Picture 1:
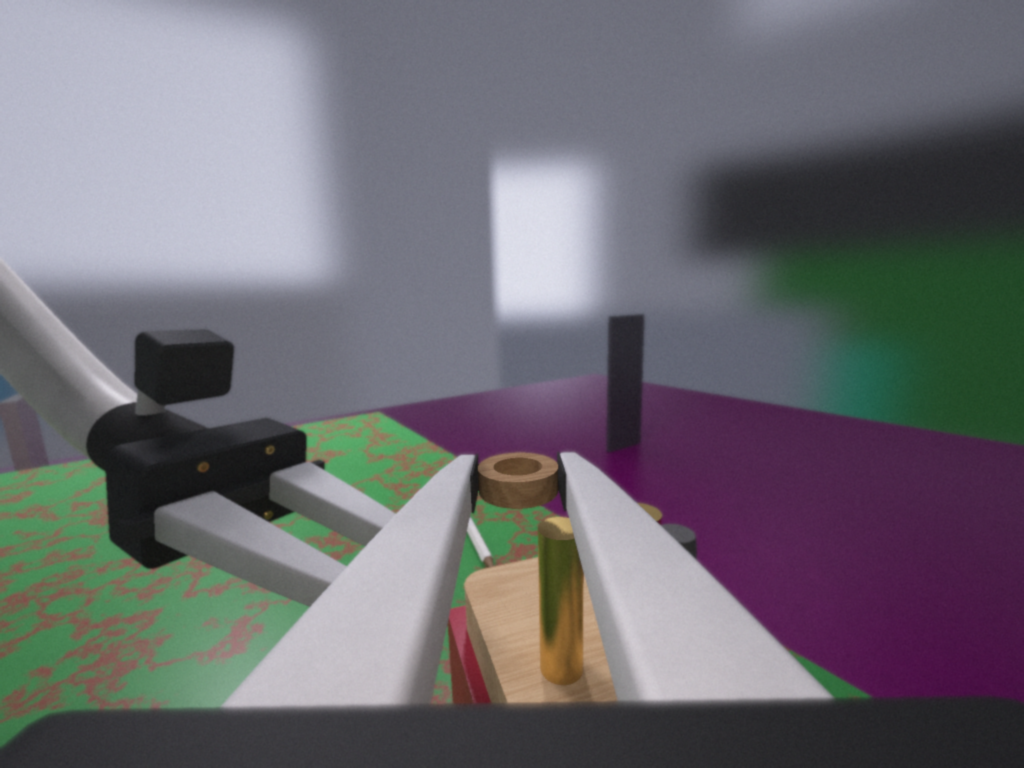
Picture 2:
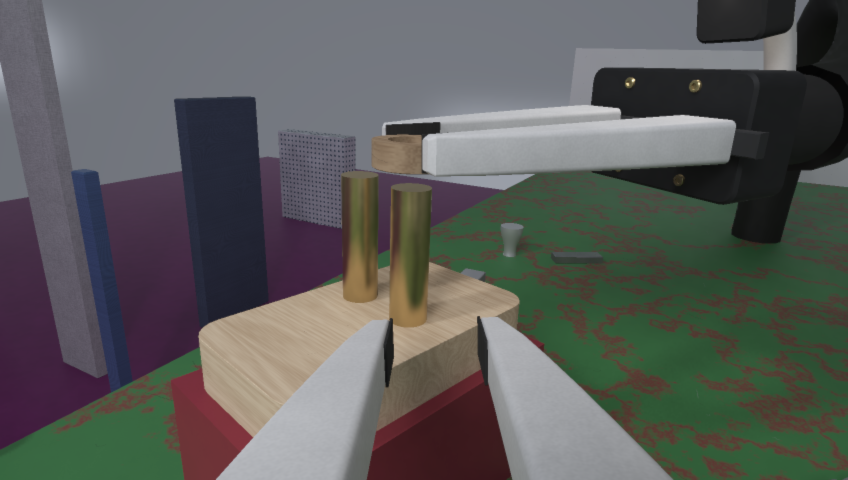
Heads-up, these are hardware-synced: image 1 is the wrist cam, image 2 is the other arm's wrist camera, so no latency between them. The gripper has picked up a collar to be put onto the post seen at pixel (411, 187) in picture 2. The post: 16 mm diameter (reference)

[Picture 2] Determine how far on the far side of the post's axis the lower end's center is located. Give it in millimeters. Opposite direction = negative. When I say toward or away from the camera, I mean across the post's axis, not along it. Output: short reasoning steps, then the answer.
Picture 2: lower end at [411, 166], post at [411, 187]
Picture 1: lower end at [518, 491], post at [560, 528]
Let g be the gap along the axis, d the offset away from picture 2's camera, and s the offset to the right in picture 2
s ≈ -0.1 mm
In picture 2 it looks 7.2 mm out along the axis: 0.98 g + 0.21 d = 7.2
In picture 1 it looks -14.9 mm across the axis (right is positive): 0.94 d - 0.35 s = -14.9
Solving: g = 10.8 mm, d = -15.9 mm
Final answer: -15.9
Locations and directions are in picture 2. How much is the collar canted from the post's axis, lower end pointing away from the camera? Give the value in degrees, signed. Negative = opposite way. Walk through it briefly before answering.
If it were straight, the collar would be seen about 80° from end-on
It's seen about 80° from end-on
Its upper end leans 80 - 80 = 0°
Final answer: 0
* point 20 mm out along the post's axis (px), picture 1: [560, 473]
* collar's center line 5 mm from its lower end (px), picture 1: [518, 478]
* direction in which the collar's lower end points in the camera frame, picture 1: [0.03, 0.98, 0.20]
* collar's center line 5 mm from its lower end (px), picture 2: [412, 152]
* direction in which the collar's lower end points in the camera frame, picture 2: [-0.04, 0.95, 0.32]
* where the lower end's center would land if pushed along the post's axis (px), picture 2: [411, 197]
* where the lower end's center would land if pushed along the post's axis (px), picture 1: [519, 519]
